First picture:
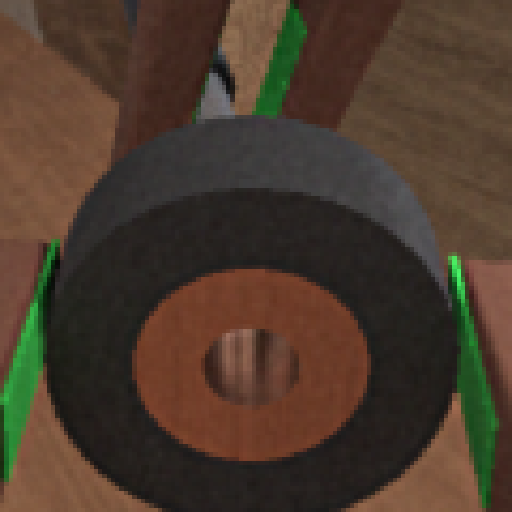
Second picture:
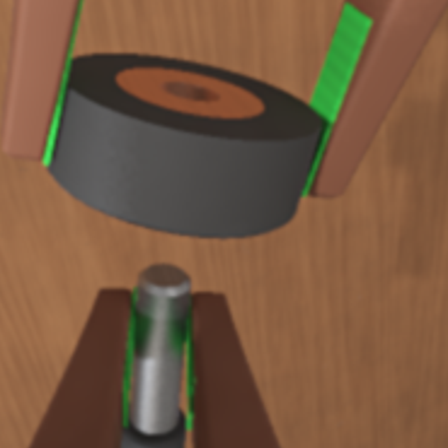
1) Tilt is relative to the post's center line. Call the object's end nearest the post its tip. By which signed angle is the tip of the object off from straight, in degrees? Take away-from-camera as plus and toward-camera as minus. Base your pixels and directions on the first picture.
-2°

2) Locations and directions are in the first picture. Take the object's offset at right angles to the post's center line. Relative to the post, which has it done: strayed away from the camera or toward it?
away

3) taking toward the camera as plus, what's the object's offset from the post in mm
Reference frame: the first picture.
-1.3 mm

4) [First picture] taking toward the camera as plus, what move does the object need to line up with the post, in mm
+1.3 mm

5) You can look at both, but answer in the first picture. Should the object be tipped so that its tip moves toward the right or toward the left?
Its tip should move toward the left.
